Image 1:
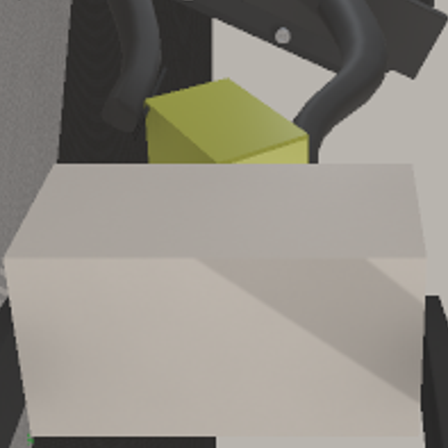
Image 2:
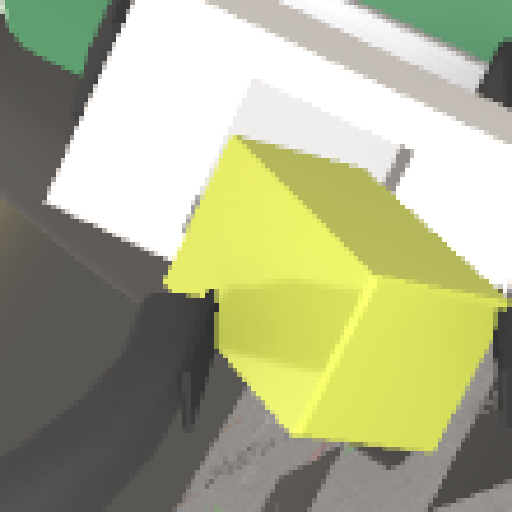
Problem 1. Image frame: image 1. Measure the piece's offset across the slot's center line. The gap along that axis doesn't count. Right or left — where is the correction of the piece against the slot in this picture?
Left
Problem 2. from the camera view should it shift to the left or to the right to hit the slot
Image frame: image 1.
to the left
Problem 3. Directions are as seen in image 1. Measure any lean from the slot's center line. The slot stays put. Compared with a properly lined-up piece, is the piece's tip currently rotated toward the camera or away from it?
The tip is rotated 7° toward the camera.
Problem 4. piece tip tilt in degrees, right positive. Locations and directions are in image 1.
34
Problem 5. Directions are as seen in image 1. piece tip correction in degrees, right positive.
-34
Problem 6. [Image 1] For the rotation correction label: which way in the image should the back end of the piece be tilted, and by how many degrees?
Right, 34°
